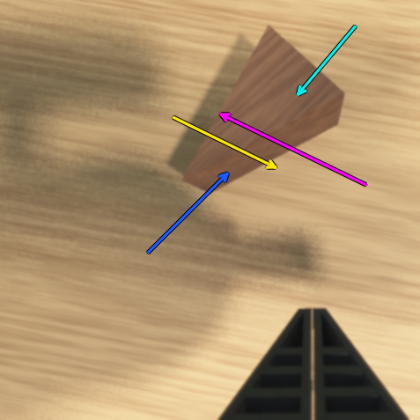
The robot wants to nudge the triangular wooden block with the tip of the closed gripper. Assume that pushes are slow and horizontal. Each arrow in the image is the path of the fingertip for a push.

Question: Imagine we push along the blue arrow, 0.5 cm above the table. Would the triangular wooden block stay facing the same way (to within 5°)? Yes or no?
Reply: Yes
